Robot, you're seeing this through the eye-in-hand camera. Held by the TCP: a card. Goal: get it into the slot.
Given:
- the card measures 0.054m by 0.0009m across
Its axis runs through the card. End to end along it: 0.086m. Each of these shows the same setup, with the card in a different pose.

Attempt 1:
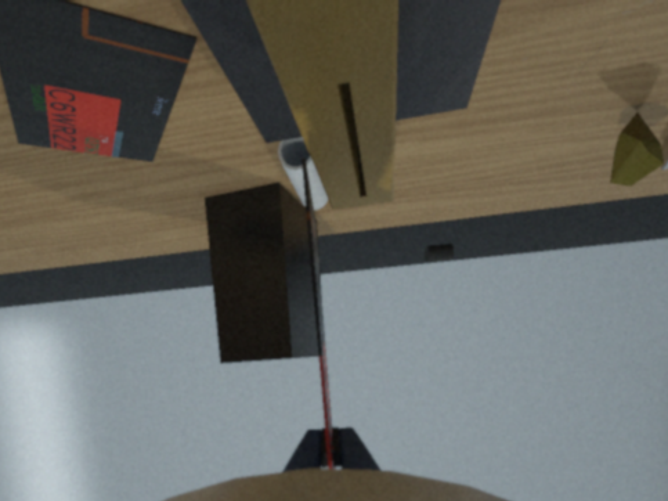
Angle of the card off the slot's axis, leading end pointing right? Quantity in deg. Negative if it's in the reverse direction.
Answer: -1

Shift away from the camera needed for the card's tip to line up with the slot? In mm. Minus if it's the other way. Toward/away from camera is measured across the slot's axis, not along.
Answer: -11.3

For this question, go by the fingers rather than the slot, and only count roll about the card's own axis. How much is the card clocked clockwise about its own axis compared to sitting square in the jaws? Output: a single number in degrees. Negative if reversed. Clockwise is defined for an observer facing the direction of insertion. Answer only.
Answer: 0

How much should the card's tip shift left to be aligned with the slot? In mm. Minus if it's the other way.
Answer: -11.8

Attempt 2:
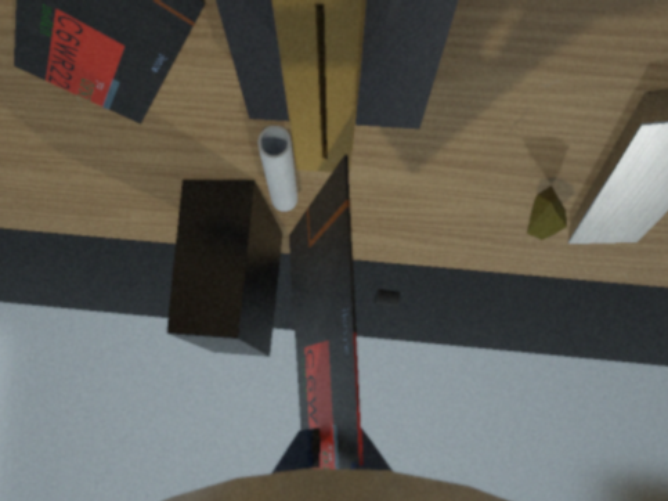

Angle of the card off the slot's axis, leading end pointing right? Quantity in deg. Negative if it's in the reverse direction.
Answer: -9

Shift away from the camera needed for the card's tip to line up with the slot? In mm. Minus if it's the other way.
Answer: -3.2

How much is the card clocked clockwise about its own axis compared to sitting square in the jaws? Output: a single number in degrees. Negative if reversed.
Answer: 19

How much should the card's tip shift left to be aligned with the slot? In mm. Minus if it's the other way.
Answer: 0.0

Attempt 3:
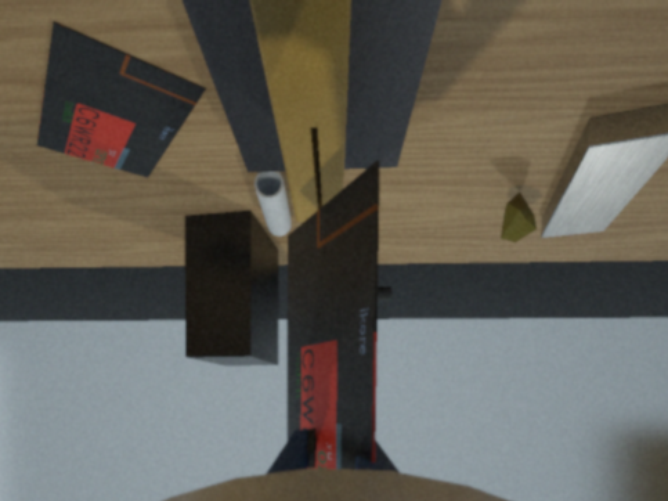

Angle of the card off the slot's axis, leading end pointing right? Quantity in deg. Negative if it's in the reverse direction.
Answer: 0

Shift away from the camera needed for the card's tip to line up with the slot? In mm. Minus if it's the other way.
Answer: 22.8

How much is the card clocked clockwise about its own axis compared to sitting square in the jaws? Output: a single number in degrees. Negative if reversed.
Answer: 29

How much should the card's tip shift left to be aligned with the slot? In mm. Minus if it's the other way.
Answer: 2.2

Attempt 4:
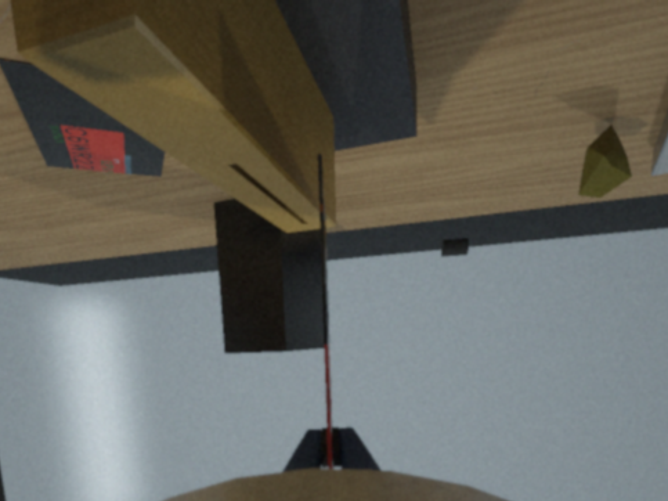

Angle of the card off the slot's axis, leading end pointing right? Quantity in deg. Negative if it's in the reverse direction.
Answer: 0

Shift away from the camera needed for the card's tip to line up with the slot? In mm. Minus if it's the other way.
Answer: 6.0

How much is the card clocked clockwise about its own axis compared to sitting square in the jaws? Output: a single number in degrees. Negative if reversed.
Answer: 0

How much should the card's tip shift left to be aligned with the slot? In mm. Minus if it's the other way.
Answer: 12.8

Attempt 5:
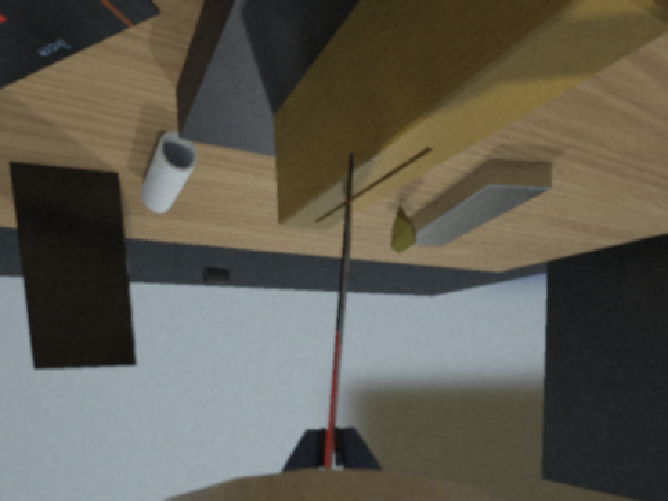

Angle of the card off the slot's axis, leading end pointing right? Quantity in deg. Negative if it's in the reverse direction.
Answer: 6

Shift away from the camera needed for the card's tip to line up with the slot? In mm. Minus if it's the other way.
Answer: 1.3

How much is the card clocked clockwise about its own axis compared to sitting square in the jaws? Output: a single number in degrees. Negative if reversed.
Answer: -2

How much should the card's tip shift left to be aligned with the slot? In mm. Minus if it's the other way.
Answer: -3.3

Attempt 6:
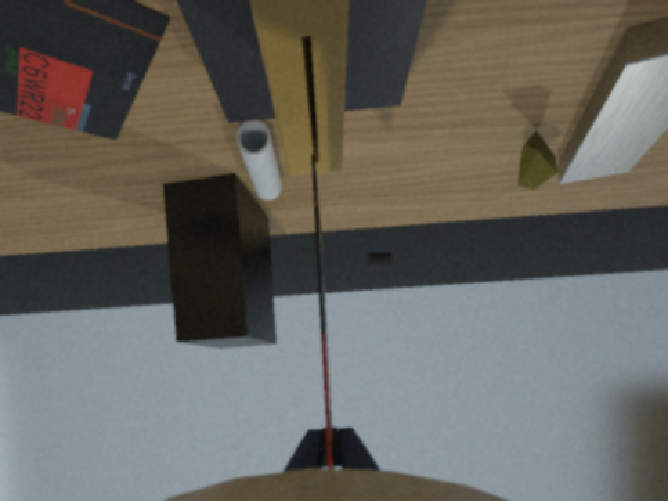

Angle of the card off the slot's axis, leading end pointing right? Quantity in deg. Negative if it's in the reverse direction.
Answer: 0

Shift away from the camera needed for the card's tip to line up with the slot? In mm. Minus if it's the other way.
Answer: 0.0

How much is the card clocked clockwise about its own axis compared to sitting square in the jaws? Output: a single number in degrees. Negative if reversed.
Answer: 0

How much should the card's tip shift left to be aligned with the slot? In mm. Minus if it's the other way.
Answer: 0.0
